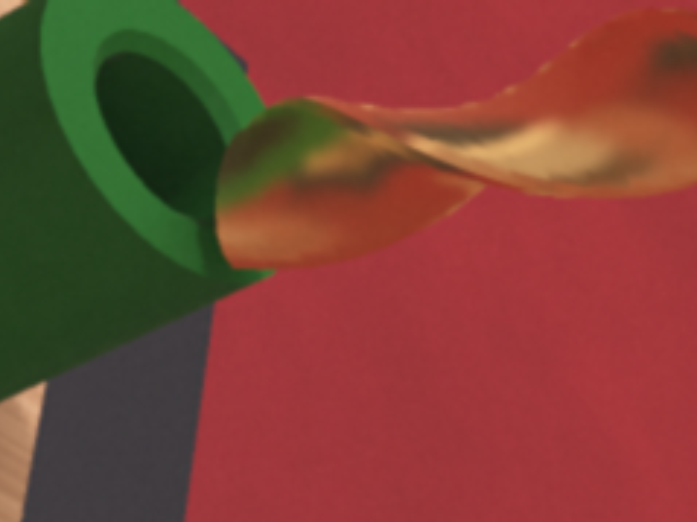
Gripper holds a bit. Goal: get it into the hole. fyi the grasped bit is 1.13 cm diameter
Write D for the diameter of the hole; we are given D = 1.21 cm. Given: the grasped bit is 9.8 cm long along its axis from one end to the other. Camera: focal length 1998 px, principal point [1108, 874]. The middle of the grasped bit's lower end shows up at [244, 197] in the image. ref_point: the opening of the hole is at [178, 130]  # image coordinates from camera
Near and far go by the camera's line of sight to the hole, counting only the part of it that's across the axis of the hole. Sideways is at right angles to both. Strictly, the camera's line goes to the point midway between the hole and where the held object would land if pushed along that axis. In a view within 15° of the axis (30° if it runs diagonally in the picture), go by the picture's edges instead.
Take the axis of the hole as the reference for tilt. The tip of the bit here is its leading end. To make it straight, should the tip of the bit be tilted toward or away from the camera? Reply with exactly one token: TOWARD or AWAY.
TOWARD
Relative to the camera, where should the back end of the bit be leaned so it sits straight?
Away from the camera
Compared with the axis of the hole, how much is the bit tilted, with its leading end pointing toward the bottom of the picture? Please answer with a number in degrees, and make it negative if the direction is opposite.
-9
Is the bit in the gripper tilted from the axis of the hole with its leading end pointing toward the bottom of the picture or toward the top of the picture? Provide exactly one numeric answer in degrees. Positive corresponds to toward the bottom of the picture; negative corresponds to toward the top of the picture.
-9
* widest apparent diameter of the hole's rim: 192 px
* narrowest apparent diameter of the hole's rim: 99 px
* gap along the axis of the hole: 2.7 mm
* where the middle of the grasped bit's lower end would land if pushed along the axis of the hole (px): [216, 211]
